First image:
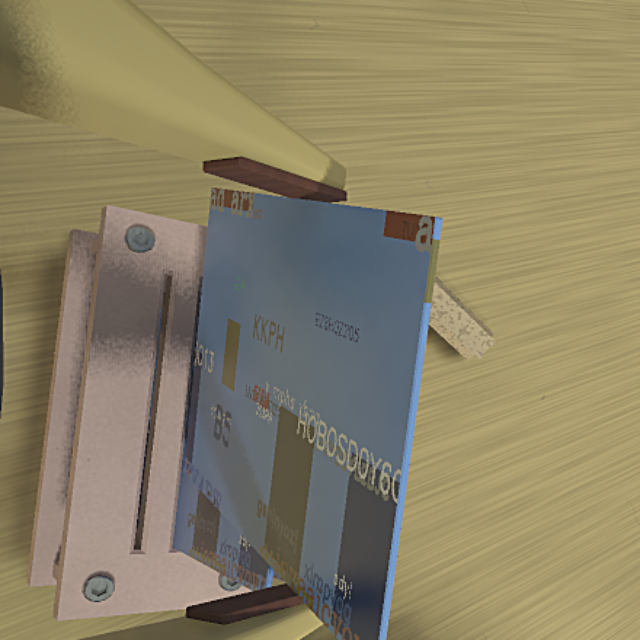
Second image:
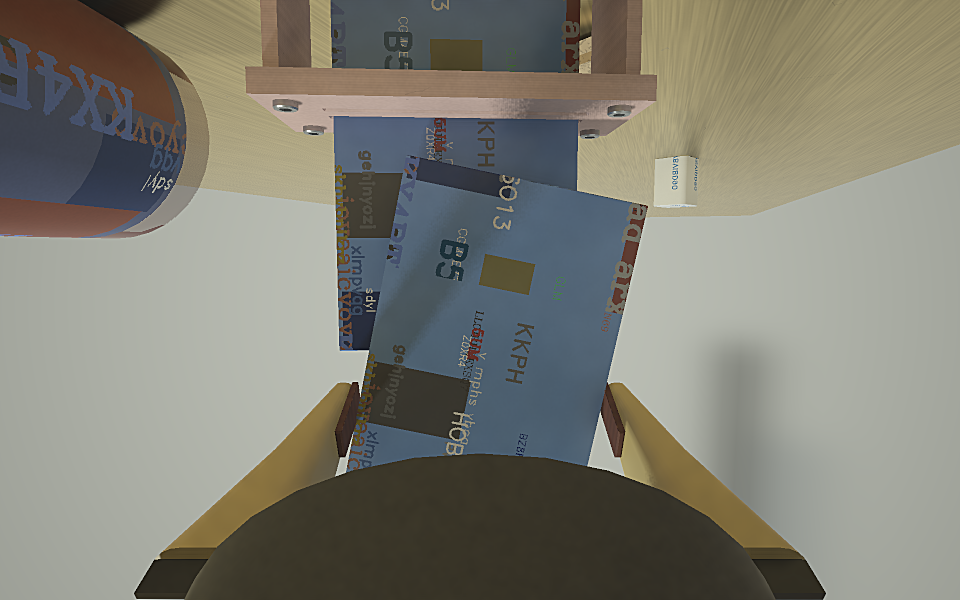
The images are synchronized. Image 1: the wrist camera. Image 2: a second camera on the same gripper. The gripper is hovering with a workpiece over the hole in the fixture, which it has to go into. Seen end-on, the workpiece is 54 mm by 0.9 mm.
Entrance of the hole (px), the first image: (154, 410)
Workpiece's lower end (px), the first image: (199, 333)
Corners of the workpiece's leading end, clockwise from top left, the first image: (210, 194), (216, 196), (189, 464), (184, 464)
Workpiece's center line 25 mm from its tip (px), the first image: (241, 357)
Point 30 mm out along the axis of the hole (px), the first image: (199, 415)
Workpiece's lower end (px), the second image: (527, 180)
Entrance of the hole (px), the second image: (458, 112)
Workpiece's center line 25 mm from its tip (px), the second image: (504, 291)
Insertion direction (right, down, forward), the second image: [0.00, -1.00, -0.10]
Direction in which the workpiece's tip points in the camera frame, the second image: [0.20, -0.97, -0.09]
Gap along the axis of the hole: 13.6 mm
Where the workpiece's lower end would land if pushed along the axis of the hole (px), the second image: (528, 116)
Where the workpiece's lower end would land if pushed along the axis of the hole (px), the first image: (179, 335)
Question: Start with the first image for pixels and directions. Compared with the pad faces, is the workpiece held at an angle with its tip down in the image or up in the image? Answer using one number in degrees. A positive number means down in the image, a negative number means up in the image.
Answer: -12
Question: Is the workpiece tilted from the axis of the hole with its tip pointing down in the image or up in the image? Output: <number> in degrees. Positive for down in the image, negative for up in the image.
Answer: -12
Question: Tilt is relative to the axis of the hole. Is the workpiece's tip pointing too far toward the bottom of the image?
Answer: No
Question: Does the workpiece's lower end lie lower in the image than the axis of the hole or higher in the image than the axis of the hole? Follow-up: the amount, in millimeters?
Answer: 14.8 mm higher
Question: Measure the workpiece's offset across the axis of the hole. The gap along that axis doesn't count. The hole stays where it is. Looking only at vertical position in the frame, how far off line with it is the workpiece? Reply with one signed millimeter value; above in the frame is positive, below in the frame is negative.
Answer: +14.8 mm
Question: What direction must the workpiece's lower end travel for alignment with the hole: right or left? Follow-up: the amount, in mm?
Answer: 4.4 mm left
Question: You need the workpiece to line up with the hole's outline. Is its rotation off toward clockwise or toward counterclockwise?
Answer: It's off toward counterclockwise.
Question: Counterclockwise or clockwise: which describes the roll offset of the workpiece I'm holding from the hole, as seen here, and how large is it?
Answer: Counterclockwise, 4°.
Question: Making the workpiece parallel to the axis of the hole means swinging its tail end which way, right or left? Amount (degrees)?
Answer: 1° right
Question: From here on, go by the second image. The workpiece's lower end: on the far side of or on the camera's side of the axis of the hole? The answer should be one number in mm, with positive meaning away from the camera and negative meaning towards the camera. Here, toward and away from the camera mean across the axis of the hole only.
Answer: 4.2
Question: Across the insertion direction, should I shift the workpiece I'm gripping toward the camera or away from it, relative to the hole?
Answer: I should shift it toward the camera.
